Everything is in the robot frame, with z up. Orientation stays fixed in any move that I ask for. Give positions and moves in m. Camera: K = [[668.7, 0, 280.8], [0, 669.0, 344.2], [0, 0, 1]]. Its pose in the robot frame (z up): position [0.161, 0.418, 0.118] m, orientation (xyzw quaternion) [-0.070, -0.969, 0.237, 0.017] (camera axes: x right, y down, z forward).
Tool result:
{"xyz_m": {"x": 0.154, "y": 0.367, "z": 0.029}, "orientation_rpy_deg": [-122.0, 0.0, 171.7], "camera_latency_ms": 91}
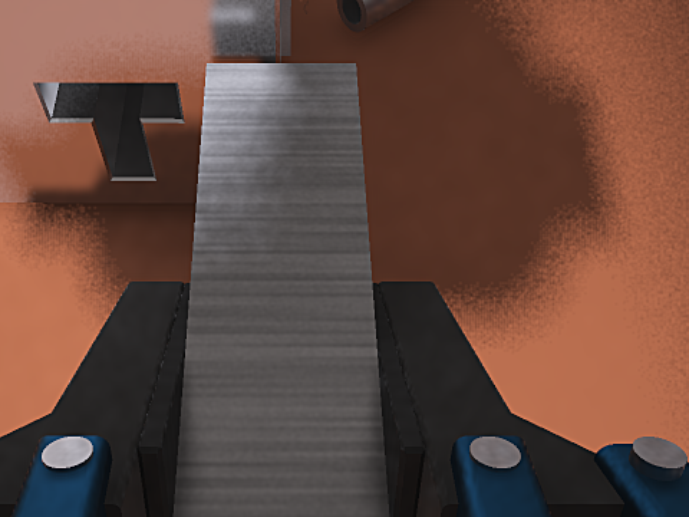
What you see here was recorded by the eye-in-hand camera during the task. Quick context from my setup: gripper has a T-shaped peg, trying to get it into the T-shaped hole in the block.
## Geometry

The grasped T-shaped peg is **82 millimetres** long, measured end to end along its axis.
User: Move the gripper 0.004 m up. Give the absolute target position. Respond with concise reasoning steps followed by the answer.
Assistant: Now at {"x": 0.154, "y": 0.367, "z": 0.029}
Move by {"x": 0.000, "y": 0.000, "z": 0.004}
x: 0.154 + 0.000 = 0.154
y: 0.367 + 0.000 = 0.367
z: 0.029 + 0.004 = 0.033
So: {"x": 0.154, "y": 0.367, "z": 0.033}
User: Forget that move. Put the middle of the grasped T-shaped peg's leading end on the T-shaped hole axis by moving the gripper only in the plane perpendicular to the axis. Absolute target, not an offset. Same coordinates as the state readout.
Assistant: {"x": 0.185, "y": 0.362, "z": 0.020}
